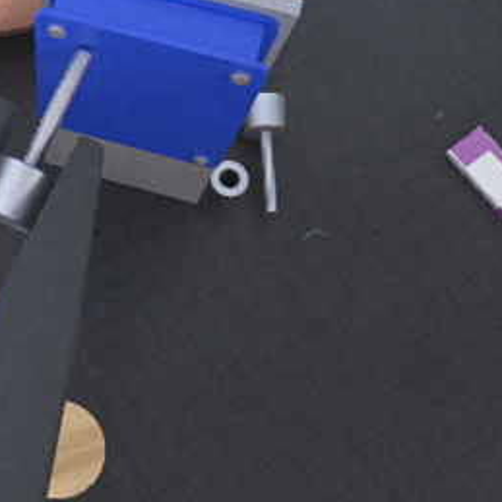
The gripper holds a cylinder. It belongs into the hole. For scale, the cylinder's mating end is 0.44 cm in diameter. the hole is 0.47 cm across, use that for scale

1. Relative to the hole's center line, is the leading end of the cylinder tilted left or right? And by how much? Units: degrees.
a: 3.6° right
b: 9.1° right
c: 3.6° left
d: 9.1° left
b
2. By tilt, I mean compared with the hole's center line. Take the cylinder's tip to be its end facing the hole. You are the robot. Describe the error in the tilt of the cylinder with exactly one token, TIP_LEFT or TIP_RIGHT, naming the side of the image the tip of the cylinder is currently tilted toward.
TIP_RIGHT
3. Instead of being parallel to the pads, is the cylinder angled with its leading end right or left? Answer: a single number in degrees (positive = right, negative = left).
0.0
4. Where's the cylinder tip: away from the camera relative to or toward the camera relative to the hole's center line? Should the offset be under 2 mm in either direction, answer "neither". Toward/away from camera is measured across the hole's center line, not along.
neither
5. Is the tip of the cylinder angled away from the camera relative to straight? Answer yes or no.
no
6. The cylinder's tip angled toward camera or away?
toward
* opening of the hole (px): (85, 49)
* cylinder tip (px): (84, 54)
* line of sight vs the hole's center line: 63.8°
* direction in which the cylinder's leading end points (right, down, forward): [0.44, -0.89, 0.12]
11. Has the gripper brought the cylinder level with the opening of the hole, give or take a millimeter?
yes
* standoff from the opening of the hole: 0.6 mm
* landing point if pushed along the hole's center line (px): (85, 51)
